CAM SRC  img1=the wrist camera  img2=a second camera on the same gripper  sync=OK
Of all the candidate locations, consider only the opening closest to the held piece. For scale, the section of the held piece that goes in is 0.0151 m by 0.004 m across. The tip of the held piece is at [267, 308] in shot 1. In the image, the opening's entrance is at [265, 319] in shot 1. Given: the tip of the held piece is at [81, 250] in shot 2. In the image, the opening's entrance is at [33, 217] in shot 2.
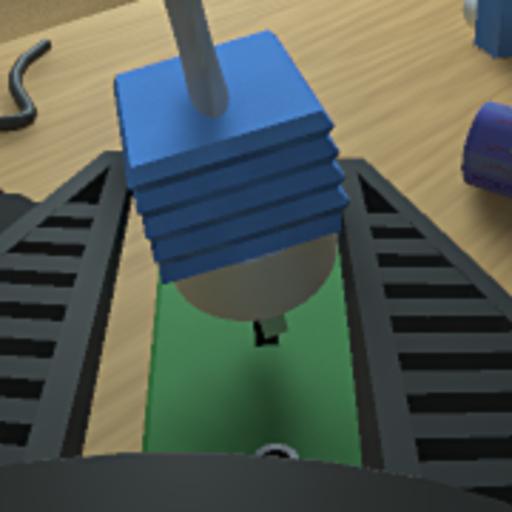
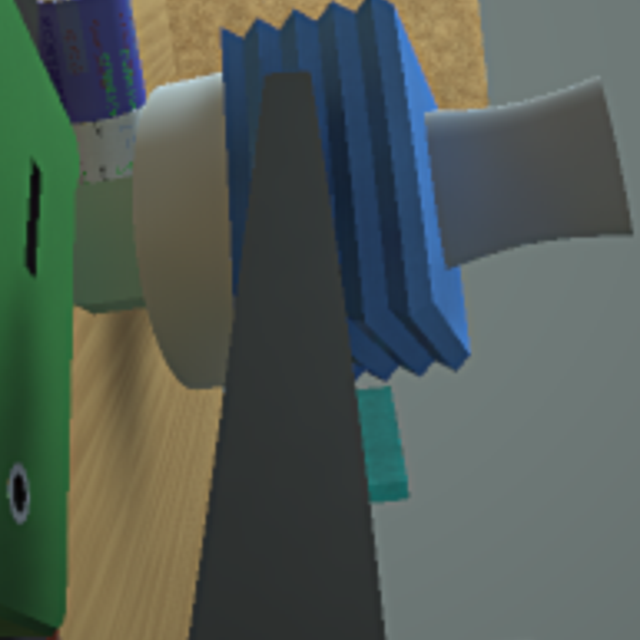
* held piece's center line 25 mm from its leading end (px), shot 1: [235, 188]
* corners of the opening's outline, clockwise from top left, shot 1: [251, 294], [274, 293], [279, 345], [254, 346]

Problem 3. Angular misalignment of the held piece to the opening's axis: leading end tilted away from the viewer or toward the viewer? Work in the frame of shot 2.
away

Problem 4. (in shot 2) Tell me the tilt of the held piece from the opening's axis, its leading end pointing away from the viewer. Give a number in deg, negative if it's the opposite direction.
+12
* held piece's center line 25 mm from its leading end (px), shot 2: [282, 216]
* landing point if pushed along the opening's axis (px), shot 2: [31, 255]

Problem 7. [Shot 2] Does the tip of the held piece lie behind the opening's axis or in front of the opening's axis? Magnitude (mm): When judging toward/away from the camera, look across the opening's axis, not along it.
2.5 mm in front

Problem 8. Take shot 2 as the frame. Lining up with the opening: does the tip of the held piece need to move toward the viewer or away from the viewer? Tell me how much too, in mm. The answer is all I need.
2.5 mm away

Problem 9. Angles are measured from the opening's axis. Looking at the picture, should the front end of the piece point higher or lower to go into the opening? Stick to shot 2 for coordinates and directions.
higher

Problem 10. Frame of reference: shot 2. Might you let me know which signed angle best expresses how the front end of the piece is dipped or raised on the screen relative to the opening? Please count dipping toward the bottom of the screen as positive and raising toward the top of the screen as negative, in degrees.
+3°
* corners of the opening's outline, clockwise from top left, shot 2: [32, 156], [41, 174], [35, 280], [24, 264]
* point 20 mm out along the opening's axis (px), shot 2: [194, 200]
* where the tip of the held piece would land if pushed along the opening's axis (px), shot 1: [267, 337]
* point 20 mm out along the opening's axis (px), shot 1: [266, 223]

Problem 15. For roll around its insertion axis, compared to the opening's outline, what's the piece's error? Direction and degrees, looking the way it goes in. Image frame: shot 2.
Counterclockwise 9°

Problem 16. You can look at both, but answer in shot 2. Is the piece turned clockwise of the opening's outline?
No.
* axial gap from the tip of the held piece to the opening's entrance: 6.2 mm

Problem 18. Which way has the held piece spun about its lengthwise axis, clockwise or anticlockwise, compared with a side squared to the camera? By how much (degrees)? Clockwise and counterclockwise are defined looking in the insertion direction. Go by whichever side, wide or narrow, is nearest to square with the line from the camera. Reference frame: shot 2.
22° clockwise
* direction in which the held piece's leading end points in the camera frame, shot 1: [0.26, 0.86, 0.44]

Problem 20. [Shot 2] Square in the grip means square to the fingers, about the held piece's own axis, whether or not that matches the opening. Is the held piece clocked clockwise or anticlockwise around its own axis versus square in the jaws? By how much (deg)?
12° anticlockwise

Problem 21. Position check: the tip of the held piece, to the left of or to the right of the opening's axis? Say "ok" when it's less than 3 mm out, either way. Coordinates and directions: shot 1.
ok
